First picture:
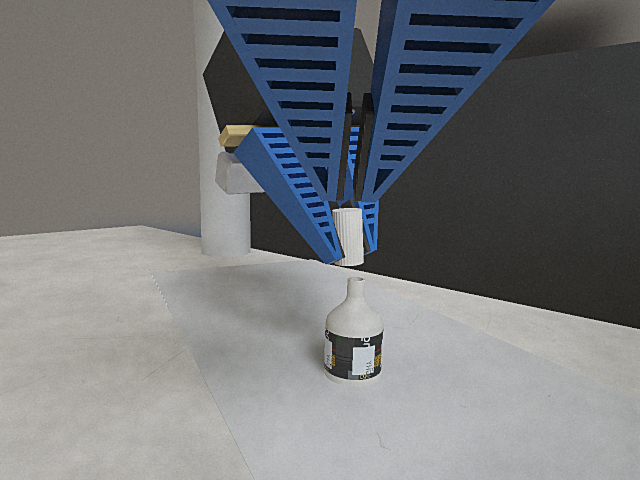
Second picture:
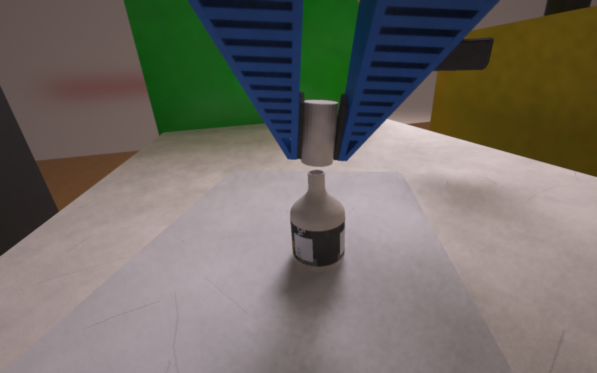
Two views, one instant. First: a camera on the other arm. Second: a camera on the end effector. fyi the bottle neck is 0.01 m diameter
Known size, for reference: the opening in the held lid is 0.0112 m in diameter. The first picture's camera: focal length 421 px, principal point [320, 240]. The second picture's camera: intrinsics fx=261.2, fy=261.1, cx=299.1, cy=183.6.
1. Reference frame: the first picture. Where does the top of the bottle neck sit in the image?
[356, 278]
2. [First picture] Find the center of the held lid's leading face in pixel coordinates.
[349, 262]
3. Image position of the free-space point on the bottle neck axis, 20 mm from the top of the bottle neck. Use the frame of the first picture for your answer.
[357, 244]
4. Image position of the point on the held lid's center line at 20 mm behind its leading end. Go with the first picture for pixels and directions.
[347, 228]
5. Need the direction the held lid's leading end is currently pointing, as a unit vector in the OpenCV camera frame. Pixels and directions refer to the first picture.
[0.05, 0.98, 0.20]
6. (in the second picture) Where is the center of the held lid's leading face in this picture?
[316, 161]
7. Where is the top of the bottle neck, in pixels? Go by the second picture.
[316, 172]
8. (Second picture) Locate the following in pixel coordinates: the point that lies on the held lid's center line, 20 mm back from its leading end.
[319, 124]
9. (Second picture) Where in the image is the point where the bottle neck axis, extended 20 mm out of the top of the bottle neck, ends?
[315, 137]
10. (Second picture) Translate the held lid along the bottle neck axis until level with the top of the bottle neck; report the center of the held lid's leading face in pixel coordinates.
[317, 176]
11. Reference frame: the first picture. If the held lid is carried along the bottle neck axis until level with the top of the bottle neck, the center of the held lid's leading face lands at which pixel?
[348, 276]
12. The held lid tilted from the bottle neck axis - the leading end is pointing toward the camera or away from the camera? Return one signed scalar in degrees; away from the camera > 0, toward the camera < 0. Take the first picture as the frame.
2.6
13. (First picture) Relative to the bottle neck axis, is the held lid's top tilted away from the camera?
No
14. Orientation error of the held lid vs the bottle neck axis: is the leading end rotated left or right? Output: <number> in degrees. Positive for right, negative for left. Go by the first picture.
4.4
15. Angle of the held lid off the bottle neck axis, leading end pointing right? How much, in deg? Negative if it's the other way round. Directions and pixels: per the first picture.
4.4
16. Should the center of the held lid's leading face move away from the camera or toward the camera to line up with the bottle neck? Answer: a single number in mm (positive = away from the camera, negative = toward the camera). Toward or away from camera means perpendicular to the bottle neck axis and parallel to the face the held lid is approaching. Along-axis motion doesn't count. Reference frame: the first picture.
-4.8
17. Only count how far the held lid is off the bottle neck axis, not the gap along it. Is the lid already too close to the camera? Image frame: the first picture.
No
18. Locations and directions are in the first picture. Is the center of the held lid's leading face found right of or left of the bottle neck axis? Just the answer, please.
Left
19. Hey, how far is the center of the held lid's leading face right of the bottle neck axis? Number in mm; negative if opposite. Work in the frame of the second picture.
0.5
